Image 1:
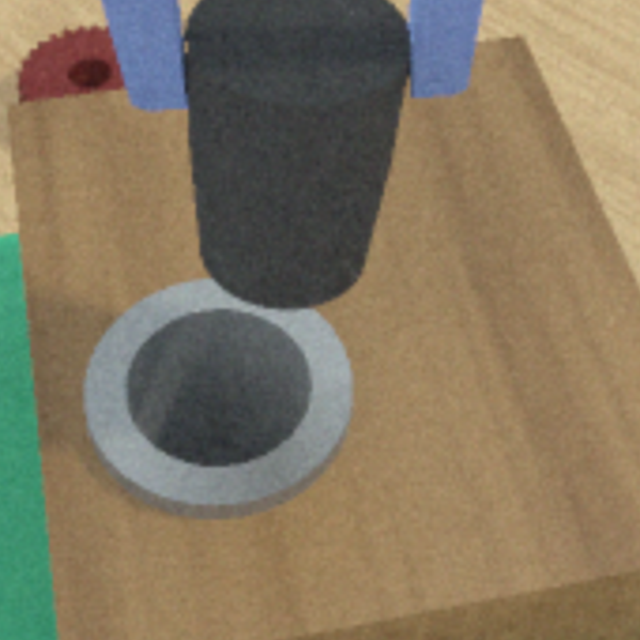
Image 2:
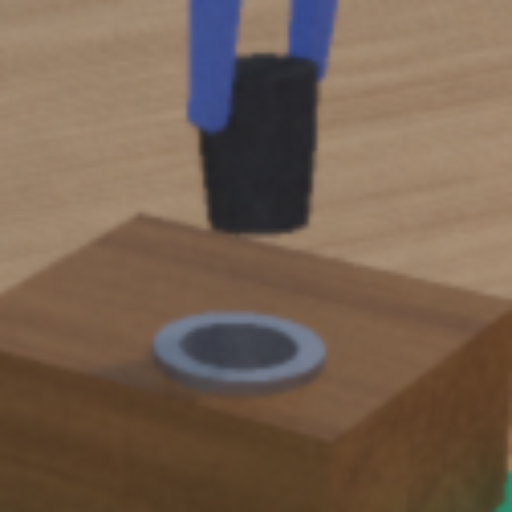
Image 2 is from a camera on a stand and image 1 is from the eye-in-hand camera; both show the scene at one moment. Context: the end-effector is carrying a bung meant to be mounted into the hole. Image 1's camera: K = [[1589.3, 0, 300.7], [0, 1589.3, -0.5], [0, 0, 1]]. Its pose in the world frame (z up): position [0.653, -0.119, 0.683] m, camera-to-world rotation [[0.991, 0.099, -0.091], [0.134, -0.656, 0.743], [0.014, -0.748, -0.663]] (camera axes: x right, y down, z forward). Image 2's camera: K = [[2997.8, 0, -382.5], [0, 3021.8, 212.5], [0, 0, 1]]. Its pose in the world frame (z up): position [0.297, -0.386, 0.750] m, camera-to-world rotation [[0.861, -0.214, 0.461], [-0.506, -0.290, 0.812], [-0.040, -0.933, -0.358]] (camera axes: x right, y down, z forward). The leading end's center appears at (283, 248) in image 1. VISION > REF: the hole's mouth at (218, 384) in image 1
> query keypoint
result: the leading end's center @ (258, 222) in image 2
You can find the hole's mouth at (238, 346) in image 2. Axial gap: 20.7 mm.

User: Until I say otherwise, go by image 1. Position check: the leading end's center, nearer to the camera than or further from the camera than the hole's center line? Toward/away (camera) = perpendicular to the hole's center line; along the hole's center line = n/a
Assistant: Further
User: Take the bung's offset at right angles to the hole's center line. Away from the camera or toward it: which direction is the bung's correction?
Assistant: Toward the camera.
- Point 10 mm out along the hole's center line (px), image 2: (240, 293)
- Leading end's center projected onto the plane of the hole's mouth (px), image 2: (254, 331)
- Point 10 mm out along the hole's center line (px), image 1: (216, 329)
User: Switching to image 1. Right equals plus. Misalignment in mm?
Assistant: 7 mm
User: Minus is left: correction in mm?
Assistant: -7 mm
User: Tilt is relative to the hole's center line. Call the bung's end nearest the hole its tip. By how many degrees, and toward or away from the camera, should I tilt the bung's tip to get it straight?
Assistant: 6 degrees, away from the camera.
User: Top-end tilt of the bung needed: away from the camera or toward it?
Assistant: The top end needs tilting 6° toward the camera.
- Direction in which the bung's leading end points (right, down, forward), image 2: [0.07, 0.97, 0.25]
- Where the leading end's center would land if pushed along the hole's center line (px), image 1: (282, 366)
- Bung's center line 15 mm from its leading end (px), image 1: (291, 138)
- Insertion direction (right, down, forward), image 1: [-0.01, 0.75, 0.66]
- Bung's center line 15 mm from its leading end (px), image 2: (257, 139)
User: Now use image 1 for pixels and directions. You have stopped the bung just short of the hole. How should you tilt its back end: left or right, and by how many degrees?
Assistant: Left, 3°
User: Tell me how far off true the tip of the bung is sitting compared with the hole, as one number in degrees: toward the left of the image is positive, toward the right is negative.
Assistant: 3°
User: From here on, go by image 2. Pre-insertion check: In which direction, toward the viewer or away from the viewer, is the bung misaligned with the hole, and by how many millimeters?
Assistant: Away from the viewer, 7 mm
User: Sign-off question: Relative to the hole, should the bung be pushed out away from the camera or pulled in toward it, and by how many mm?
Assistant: In toward the camera, 7 mm
